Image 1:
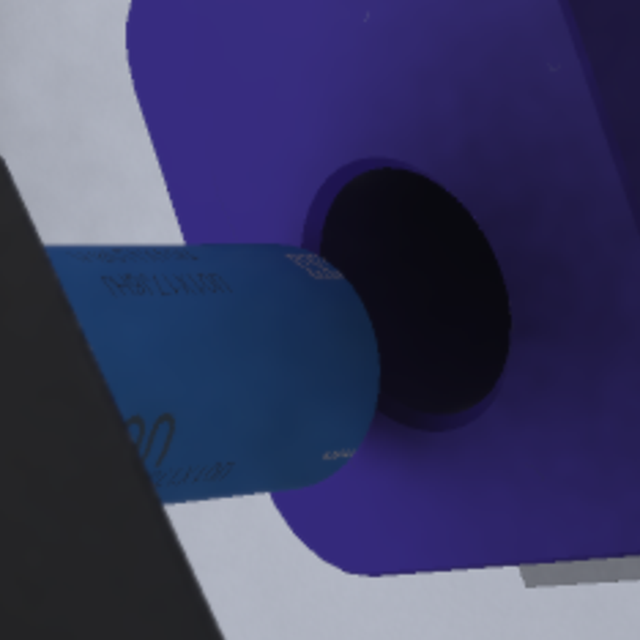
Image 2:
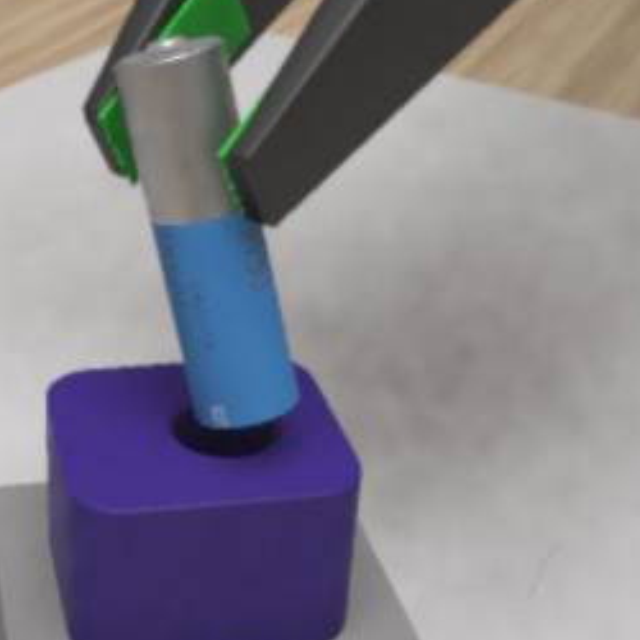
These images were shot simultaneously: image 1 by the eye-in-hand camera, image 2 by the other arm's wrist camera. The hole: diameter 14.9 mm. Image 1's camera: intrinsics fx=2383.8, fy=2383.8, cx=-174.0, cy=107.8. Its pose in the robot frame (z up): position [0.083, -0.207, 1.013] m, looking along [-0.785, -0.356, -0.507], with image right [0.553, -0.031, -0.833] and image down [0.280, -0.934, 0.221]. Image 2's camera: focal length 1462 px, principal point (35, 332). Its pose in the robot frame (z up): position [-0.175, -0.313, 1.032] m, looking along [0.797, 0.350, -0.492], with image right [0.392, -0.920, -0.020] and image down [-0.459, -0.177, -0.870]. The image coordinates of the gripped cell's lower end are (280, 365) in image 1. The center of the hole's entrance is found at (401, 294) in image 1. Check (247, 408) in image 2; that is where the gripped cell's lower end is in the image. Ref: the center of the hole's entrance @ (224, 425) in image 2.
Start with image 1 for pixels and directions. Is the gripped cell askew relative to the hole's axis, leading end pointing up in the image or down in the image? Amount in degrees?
Down, 10°
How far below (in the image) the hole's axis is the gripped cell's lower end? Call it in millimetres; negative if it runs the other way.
1.4
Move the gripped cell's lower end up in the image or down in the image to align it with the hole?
Up
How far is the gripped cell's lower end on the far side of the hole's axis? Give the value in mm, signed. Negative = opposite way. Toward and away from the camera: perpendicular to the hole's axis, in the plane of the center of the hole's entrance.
5.3
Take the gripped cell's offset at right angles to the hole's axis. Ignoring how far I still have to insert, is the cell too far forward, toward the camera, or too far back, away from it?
It's too far back.
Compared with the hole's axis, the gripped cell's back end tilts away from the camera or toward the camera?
Toward
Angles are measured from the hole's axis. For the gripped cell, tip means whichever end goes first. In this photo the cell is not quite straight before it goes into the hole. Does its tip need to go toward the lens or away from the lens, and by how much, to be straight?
Toward the lens, 15°
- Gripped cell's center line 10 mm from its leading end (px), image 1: (170, 373)
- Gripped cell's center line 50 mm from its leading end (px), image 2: (167, 50)
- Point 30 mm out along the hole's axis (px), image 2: (233, 234)
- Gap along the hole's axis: 6.0 mm
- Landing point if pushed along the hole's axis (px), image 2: (245, 444)
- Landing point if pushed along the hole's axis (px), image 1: (354, 338)
